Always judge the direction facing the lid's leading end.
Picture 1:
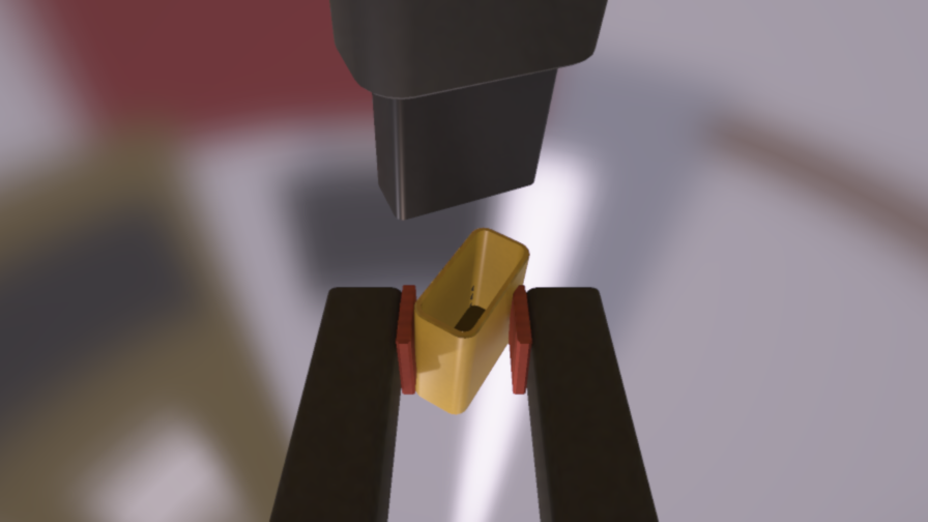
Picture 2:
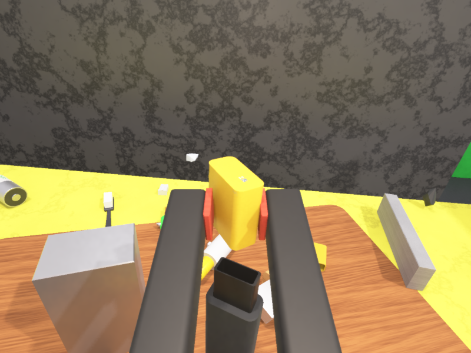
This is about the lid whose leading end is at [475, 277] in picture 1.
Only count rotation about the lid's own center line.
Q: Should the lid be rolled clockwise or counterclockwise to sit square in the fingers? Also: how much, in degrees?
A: counterclockwise, 30 degrees
